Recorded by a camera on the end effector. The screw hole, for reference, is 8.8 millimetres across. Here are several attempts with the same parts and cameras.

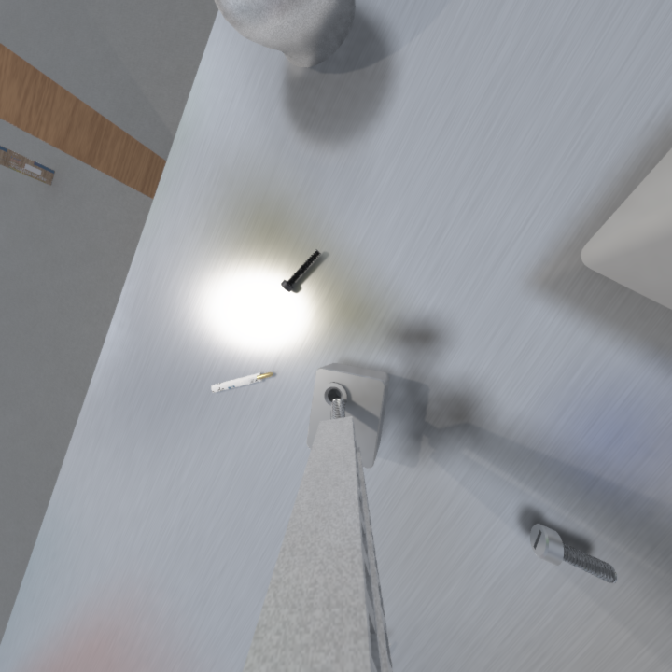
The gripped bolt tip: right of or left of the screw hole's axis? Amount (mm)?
right, 4 mm
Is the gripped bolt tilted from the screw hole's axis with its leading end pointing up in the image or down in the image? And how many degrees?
up, 22°
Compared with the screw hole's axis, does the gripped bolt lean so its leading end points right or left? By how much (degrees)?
left, 16°

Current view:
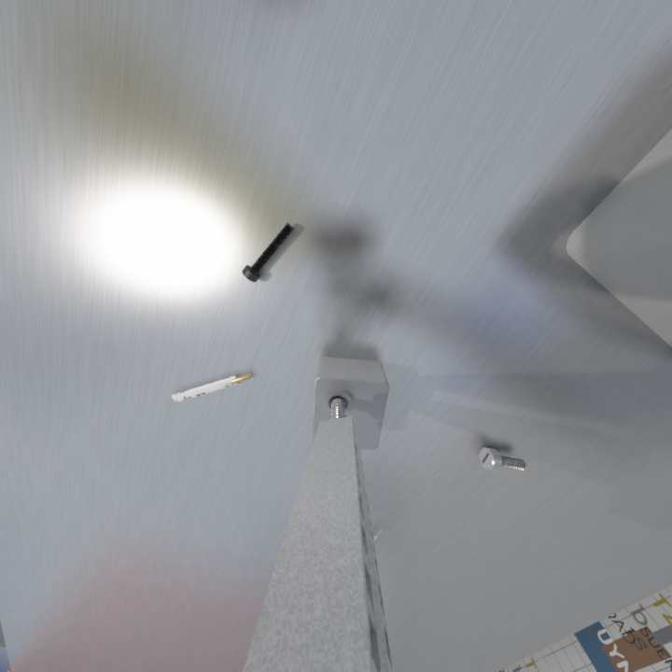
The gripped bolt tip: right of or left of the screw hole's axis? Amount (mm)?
0 mm
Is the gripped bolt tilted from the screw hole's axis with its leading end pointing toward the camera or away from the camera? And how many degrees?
0°
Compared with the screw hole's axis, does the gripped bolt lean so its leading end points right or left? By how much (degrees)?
0°

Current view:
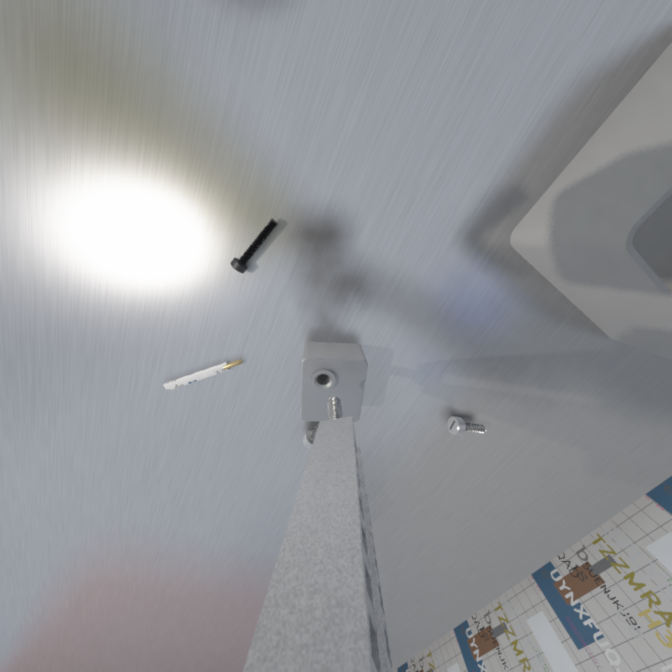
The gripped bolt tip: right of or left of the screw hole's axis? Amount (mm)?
right, 6 mm
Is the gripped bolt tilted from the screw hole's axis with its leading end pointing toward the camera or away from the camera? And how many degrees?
toward, 3°
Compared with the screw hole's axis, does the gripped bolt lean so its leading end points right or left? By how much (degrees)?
left, 1°

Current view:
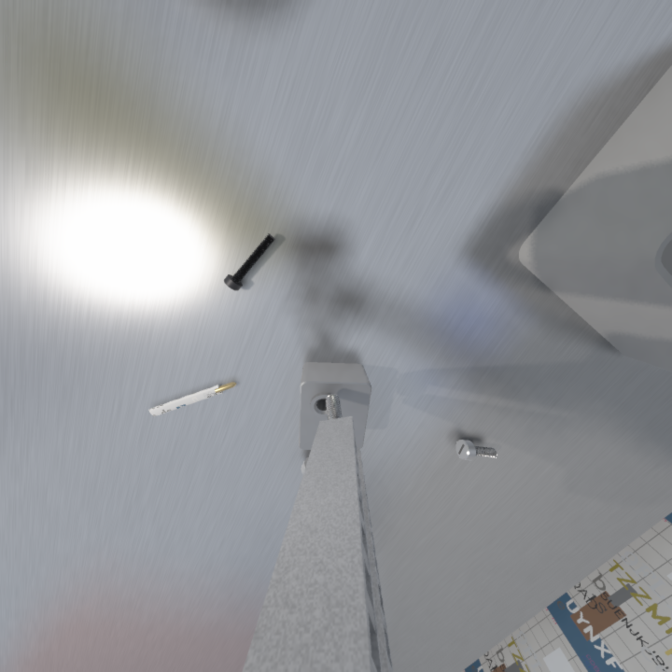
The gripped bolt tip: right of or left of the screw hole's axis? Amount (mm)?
right, 6 mm
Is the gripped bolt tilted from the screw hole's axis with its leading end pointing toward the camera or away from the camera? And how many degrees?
toward, 9°
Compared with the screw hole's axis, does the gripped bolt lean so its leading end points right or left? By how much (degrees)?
left, 1°

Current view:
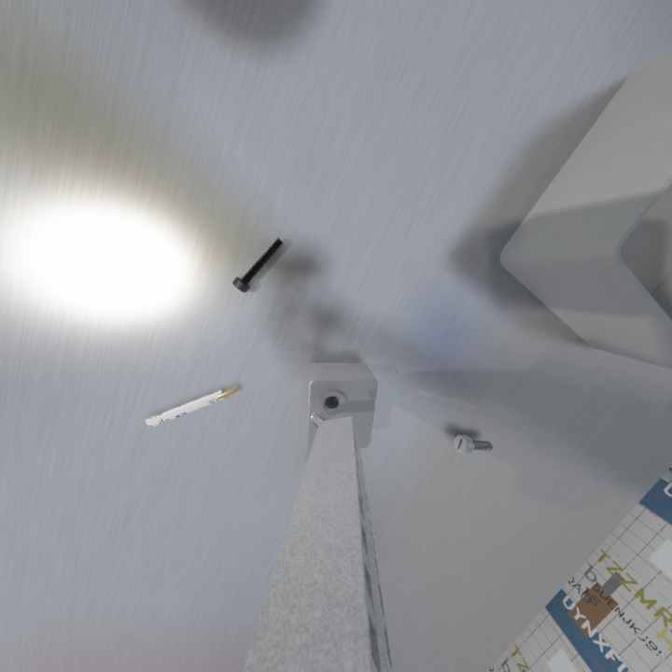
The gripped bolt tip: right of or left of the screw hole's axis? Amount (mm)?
left, 10 mm

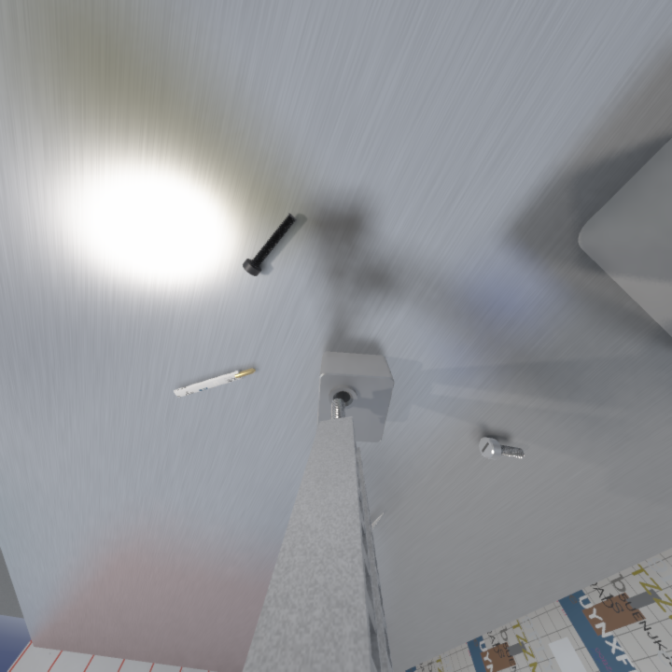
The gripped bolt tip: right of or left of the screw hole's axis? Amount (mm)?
left, 3 mm
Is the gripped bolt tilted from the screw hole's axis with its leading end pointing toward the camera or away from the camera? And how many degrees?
away, 3°
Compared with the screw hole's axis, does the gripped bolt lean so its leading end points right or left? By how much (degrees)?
right, 1°

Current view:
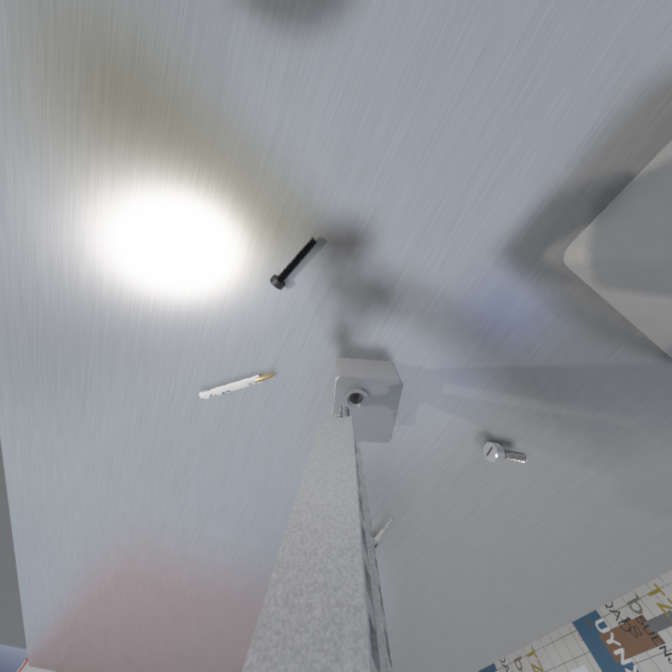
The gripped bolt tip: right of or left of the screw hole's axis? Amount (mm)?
left, 8 mm
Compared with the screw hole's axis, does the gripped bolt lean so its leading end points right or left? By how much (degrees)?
right, 6°

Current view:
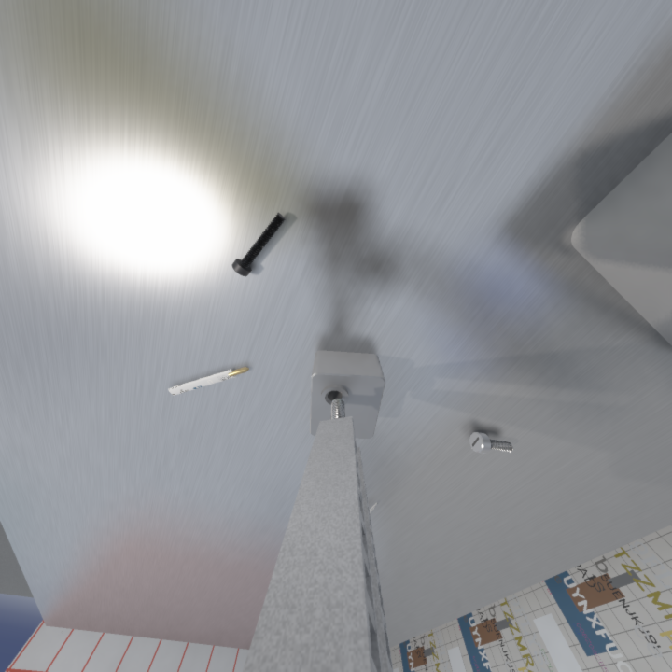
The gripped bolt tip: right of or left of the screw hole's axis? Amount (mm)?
right, 2 mm
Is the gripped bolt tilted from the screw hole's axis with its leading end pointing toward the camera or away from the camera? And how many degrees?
away, 6°
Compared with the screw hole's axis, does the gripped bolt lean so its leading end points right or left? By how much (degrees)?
right, 1°
